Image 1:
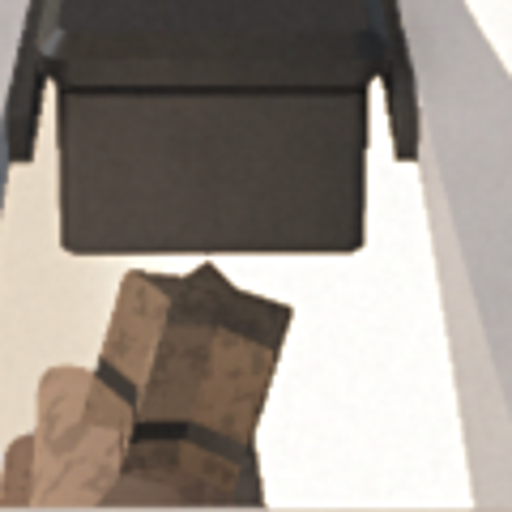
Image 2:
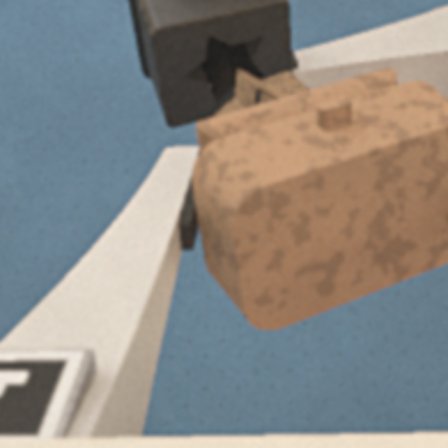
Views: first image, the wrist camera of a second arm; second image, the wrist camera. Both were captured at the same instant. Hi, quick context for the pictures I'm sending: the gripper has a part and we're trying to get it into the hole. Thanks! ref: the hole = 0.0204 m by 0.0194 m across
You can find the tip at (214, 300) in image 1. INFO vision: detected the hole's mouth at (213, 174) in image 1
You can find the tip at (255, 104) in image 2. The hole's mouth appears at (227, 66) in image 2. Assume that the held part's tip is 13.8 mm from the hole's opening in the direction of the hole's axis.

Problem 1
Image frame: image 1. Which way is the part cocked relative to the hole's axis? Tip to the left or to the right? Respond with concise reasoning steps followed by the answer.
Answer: Tip at (214, 300)
20 mm back along its center line: (165, 462)
If it were straight, that would be at (214, 454)
The difference has a component of 49.0 px to the left
At about 9.13 px/mm, that's 49.0 / 9.13 = 5.4 mm
Its rear end leans asin(5.4 / 20) = 16° that way, so its tip points to the right
Final answer: right
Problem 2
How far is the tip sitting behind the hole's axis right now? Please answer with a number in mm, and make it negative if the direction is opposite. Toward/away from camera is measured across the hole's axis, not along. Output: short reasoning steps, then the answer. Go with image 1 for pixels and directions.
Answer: Image 1: tip at (214, 300), hole at (213, 174)
Image 2: tip at (255, 104), hole at (227, 66)
Let g be the gap along the axis, d the offset away from image 1's camera, and s the offset to the right in image 1
s ≈ 0.1 mm
In image 1 it looks 13.1 mm out along the axis: 0.86 g - 0.51 d = 13.1
In image 2 it looks 2.4 mm across the axis (right is positive): -0.98 d - 0.22 s = 2.4
Solving: g = 13.8 mm, d = -2.5 mm
Final answer: -2.5
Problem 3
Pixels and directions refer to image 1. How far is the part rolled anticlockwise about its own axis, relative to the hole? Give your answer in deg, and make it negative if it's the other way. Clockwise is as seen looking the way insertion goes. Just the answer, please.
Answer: -3
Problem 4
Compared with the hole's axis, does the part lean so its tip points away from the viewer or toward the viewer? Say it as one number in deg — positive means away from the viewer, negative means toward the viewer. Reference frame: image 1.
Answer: 7
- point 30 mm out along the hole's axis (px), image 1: (213, 411)
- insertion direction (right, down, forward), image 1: [0.00, -0.94, -0.33]
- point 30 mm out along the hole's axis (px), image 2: (267, 159)
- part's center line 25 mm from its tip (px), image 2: (304, 156)
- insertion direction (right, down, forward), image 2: [-0.35, -0.62, 0.70]
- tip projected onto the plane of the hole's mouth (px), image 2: (237, 64)
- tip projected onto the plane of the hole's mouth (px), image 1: (214, 187)
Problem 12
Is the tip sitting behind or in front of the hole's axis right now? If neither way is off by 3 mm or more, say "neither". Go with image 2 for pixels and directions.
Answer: neither
